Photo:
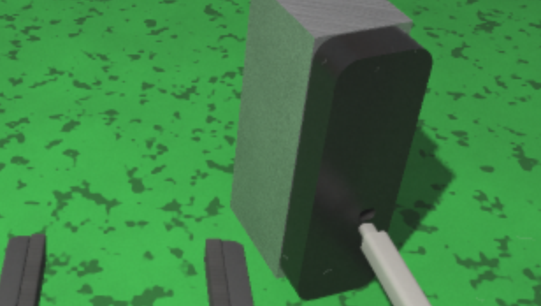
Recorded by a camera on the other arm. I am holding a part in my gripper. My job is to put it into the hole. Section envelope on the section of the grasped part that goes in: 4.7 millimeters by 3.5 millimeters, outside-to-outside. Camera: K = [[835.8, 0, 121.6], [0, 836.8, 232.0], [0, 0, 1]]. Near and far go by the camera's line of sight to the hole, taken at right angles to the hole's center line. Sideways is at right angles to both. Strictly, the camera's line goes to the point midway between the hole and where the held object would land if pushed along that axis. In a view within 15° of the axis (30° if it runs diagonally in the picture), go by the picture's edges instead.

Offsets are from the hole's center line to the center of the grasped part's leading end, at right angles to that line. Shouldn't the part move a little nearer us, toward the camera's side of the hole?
Yes
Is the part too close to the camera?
No.
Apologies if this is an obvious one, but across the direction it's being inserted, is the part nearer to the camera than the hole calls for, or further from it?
further
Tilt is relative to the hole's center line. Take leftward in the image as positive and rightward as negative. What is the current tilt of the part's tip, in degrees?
-5°
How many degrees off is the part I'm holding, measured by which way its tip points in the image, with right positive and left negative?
5°
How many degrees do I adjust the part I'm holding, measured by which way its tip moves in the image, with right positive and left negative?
-5°
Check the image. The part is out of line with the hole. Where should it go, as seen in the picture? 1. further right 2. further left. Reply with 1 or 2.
1
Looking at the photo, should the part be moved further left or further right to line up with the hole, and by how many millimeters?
Further right, 2.8 mm
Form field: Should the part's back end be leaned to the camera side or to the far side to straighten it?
The back end should be leaned 12° to the far side.
